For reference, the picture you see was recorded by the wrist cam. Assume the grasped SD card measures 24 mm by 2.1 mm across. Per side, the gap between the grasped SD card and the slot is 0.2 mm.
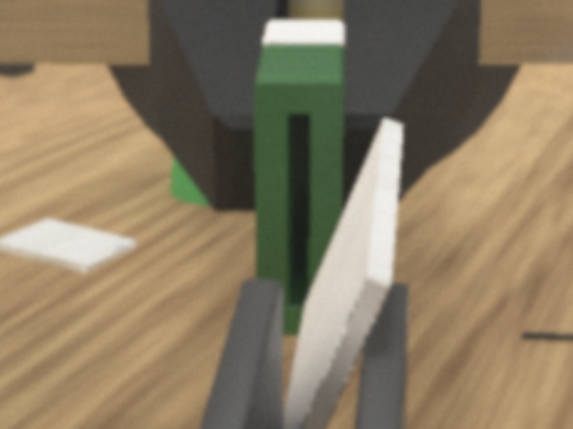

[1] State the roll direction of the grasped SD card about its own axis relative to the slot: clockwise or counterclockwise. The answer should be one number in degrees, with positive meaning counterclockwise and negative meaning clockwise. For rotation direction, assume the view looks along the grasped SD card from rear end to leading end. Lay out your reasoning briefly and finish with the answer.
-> Across its leading end, its midline runs from (344, 211) to (362, 218)
Matched to the slot, that would run from (343, 214) to (362, 215)
So it's rolled about 21° clockwise
So: -21
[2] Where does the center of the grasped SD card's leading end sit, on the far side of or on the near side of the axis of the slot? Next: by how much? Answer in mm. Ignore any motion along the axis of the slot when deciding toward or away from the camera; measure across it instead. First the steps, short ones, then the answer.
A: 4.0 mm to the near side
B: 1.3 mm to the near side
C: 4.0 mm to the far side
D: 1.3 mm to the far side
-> Leading end at (353, 214), slot at (298, 212)
Gap along the axis ≈ 8.2 mm
Pushed straight in, it lands at (352, 182)
Its miss has a component of 31.4 px to the near side
Scale that way ≈ 7.92 px/mm
Offset = 31.4 / 7.92 = 4.0 mm
So: A
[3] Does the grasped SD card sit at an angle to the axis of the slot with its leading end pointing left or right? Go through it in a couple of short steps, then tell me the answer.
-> Leading end at (353, 214)
30 mm back along its center line: (328, 384)
If it were straight, that would be at (355, 378)
The difference has a component of 26.4 px left
At about 11.72 px/mm, that's 26.4 / 11.72 = 2.3 mm
Its rear end leans asin(2.3 / 30) = 4° that way, so its leading end points right
So: right
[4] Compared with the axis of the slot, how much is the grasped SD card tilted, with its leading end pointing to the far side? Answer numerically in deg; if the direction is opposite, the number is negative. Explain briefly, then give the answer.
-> If it were straight, the grasped SD card would be seen about 27° from end-on
It's seen about 28° from end-on
Its rear end leans 28 - 27 = 1° to the far side, so its leading end points to the near side
So: -1
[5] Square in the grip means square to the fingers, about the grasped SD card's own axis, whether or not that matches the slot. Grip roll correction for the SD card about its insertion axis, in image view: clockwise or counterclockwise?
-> counterclockwise
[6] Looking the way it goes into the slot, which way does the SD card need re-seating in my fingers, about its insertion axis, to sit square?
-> Counterclockwise
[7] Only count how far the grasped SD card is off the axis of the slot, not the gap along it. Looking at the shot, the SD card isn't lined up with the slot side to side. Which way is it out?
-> Right
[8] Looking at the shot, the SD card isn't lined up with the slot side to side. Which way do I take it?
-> Left
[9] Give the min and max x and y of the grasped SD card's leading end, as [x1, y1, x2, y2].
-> [305, 117, 402, 308]
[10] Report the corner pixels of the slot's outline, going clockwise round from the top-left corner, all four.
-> (288, 114), (309, 114), (309, 306), (288, 306)
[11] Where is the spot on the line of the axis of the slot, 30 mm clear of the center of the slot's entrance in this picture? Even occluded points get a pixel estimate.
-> (286, 362)
